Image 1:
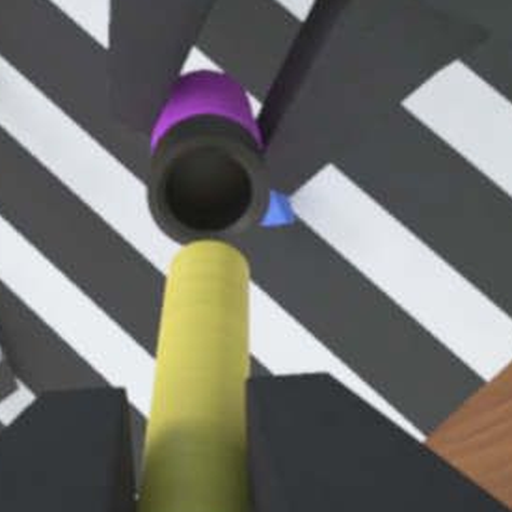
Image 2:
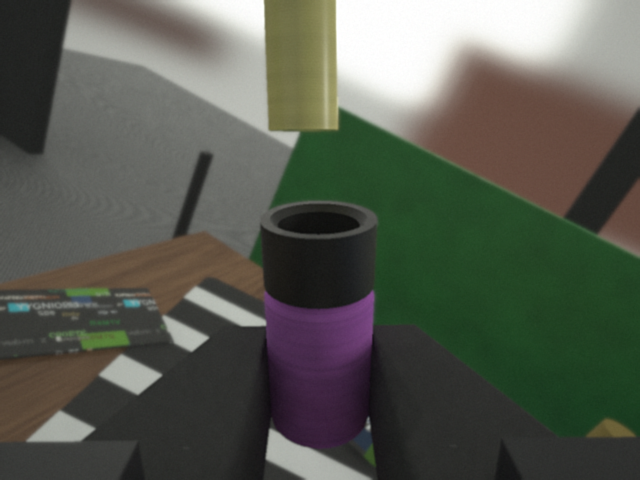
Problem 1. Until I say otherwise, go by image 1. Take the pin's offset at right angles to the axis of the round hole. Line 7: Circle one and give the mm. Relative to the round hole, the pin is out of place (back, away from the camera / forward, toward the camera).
Back, away from the camera, 5.0 mm
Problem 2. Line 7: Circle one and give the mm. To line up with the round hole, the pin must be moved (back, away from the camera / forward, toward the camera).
Forward, toward the camera, 5.0 mm
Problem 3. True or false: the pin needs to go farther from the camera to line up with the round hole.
False
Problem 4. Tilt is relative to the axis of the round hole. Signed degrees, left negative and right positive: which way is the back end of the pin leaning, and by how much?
-4°
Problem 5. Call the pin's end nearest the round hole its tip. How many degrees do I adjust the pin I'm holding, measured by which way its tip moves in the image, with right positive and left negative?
-4°
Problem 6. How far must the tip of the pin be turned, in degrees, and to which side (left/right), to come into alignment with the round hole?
4 degrees, left
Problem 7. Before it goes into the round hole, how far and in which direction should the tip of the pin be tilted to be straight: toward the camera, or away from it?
9° away from the camera
